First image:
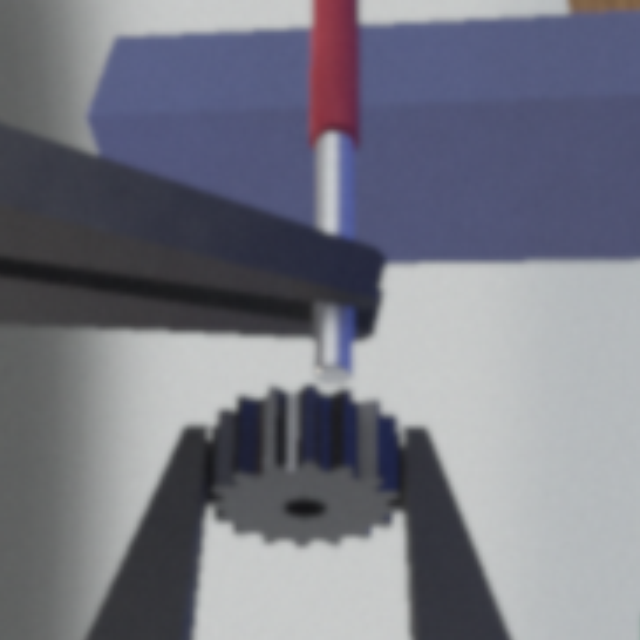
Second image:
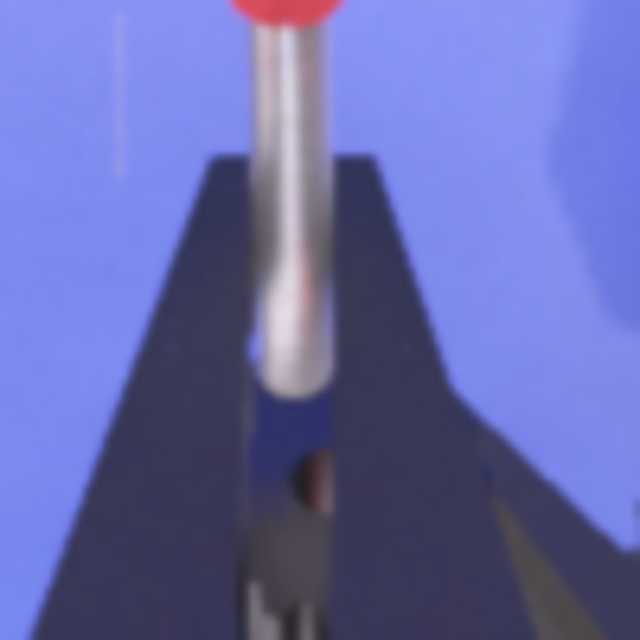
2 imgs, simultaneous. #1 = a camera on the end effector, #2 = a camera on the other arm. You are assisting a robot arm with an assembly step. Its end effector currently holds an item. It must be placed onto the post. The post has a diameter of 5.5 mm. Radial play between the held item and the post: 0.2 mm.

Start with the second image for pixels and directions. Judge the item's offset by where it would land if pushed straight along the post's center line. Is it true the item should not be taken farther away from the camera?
No
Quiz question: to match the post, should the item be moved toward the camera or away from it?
Away from it
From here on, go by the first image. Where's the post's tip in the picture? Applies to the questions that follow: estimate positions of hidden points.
(333, 377)
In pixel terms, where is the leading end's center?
(306, 431)
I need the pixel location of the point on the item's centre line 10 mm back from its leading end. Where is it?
(305, 500)
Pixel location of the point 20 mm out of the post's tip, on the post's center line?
(332, 510)
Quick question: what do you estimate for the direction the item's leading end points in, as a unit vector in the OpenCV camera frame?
[0.01, -0.88, 0.48]
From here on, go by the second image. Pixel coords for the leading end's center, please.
(327, 480)
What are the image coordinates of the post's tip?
(295, 368)
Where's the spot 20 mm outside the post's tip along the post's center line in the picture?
(298, 512)
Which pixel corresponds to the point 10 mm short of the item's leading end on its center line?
(327, 549)
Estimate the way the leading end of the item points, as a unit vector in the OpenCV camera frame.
[0.00, -0.63, -0.78]
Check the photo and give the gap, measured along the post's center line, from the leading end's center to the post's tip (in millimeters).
9.7 mm
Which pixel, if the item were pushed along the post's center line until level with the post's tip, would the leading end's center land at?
(326, 408)
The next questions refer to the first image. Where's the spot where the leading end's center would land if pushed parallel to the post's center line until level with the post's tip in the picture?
(307, 367)
